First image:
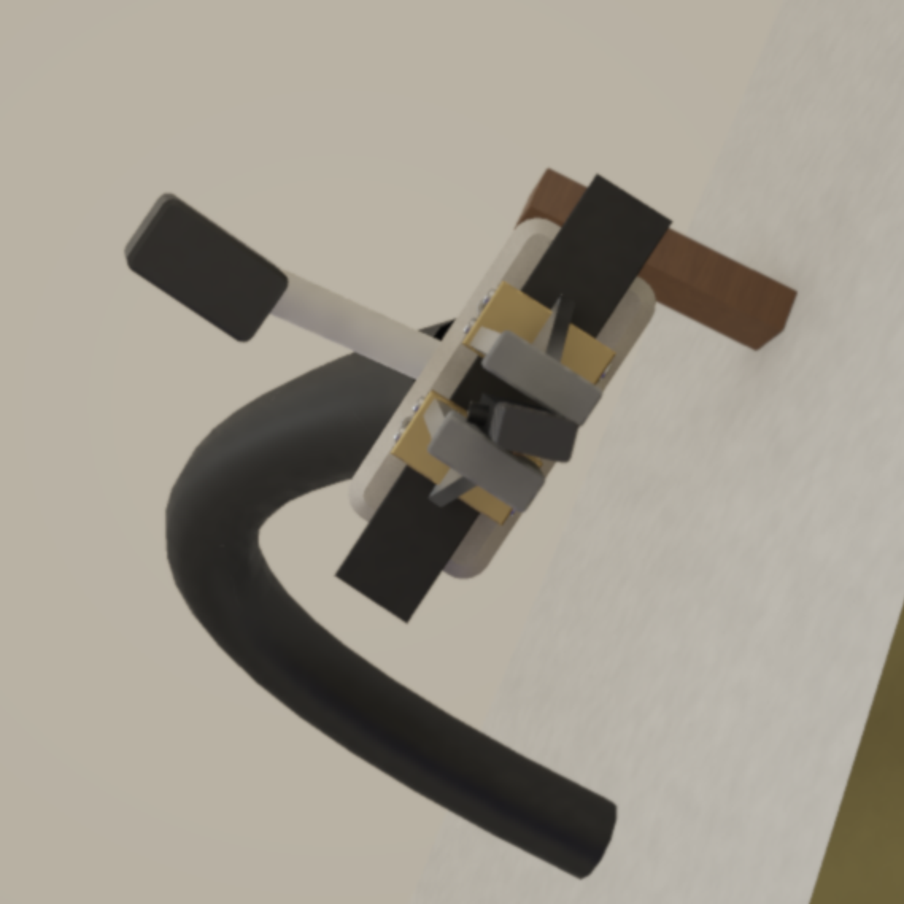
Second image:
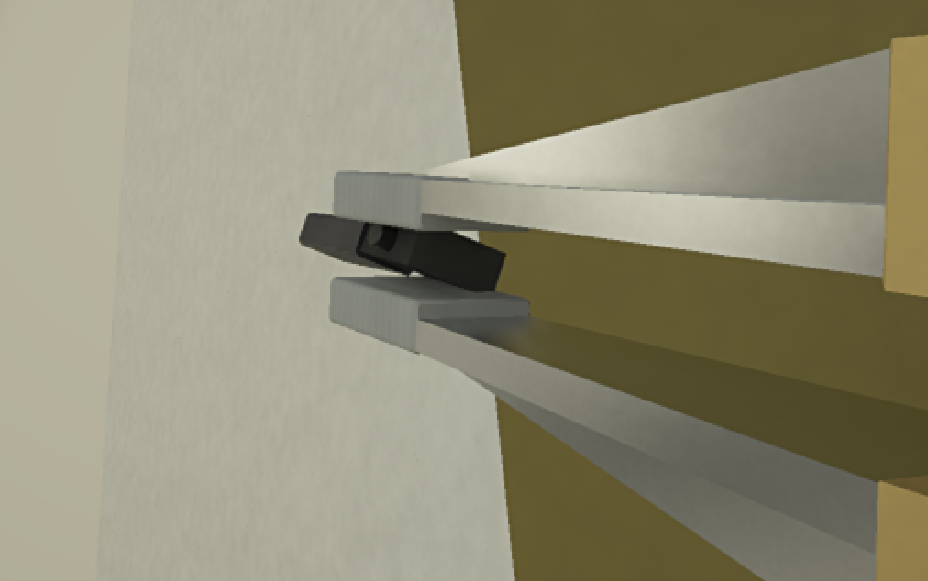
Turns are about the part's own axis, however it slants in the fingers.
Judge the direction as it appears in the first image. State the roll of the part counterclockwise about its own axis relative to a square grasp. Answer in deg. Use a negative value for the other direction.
20
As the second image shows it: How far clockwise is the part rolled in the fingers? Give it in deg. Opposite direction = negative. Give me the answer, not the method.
20
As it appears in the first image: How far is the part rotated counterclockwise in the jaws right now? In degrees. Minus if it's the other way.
20
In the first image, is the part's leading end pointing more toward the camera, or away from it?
toward
